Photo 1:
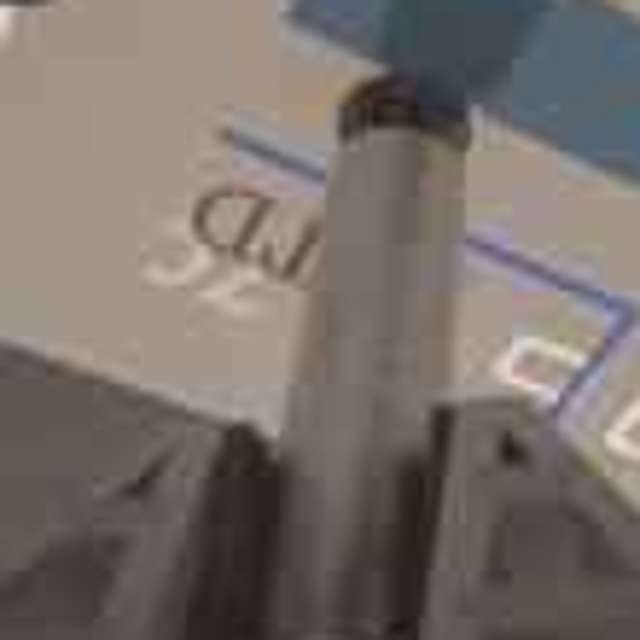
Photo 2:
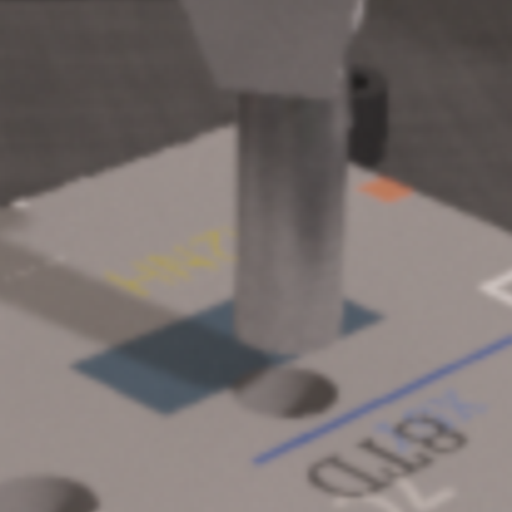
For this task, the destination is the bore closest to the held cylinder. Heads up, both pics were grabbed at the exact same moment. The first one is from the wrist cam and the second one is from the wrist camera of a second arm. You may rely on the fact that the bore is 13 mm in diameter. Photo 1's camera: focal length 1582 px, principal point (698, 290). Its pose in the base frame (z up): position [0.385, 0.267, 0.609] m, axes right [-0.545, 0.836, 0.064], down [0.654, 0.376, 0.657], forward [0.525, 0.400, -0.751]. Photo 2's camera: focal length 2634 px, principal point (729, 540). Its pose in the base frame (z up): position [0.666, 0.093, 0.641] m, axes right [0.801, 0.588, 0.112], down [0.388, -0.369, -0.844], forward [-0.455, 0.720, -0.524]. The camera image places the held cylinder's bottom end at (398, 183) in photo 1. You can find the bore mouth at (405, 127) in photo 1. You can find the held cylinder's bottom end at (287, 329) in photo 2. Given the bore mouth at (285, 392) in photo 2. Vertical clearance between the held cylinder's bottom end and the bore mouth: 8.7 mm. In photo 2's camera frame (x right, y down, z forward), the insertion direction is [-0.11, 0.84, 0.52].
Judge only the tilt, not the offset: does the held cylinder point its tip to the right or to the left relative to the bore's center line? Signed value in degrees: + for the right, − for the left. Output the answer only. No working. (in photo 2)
0

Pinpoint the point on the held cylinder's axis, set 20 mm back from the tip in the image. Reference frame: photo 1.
(379, 329)

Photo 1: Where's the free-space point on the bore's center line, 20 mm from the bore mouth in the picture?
(387, 260)

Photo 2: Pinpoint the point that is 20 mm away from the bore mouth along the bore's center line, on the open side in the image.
(289, 245)

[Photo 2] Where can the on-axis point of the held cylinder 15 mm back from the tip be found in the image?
(290, 216)

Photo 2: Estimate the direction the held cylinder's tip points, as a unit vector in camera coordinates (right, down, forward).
[-0.11, 0.84, 0.52]

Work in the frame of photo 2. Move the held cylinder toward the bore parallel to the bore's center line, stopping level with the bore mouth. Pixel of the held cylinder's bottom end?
(286, 392)

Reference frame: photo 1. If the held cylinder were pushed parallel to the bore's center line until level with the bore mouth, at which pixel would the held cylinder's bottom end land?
(405, 128)
